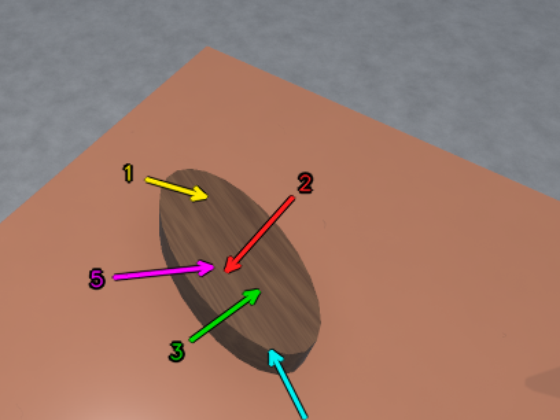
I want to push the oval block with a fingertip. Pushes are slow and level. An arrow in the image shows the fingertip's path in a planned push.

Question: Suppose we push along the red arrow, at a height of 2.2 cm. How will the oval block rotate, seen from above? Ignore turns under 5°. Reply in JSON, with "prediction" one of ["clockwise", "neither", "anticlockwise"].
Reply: {"prediction": "neither"}
